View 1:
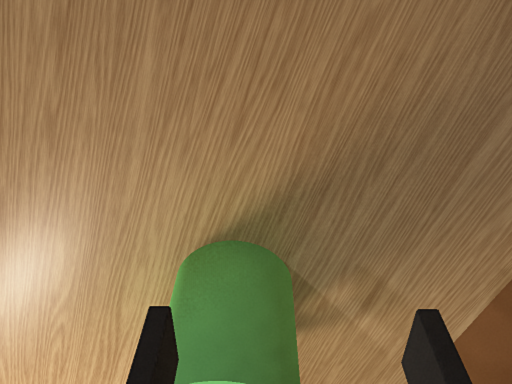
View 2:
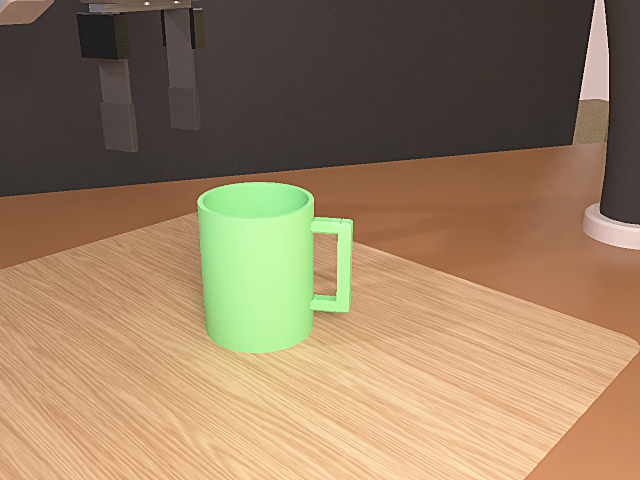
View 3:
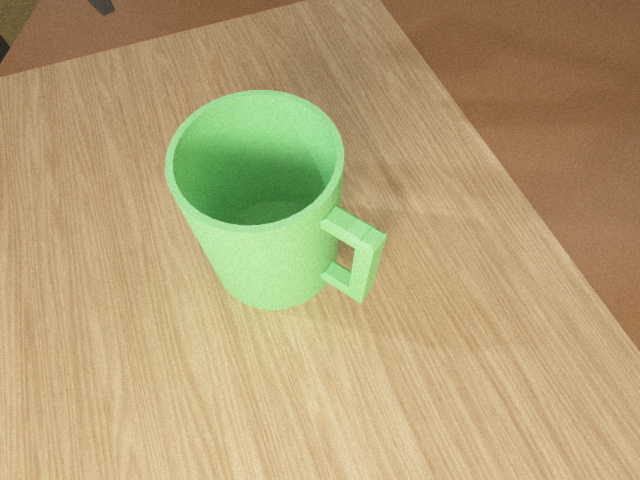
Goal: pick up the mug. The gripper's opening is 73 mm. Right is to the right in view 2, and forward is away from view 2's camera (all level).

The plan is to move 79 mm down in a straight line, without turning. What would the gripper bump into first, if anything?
Nothing
